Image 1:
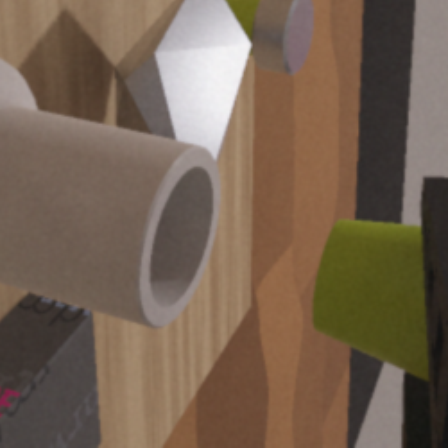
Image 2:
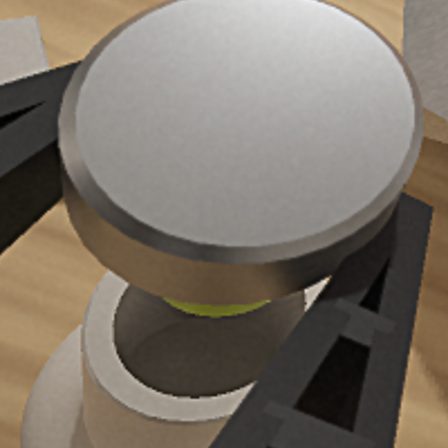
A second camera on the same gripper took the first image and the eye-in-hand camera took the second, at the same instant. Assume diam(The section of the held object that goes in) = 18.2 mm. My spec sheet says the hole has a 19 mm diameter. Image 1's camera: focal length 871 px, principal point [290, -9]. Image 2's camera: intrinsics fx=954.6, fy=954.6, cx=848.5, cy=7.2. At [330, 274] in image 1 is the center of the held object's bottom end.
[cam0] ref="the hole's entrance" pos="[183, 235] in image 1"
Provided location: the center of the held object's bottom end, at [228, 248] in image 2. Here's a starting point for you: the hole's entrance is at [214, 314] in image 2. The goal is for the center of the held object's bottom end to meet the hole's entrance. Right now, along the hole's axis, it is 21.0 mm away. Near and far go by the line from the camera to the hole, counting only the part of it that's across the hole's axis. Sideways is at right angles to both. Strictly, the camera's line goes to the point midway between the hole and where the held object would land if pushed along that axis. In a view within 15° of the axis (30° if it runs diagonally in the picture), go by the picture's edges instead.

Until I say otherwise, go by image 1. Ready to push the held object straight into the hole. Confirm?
Yes. It's lined up and straight, so push it straight in.
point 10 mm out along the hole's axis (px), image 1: [251, 253]
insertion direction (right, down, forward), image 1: [-0.94, -0.14, 0.32]
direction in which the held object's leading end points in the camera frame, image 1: [-0.94, -0.14, 0.32]
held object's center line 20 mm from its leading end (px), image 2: [247, 164]
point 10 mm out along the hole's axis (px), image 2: [221, 284]
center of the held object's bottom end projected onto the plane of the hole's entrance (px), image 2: [212, 316]
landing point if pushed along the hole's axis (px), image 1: [182, 236]
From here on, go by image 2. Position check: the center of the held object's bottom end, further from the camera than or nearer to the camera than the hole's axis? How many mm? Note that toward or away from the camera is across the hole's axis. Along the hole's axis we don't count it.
nearer, 0.3 mm
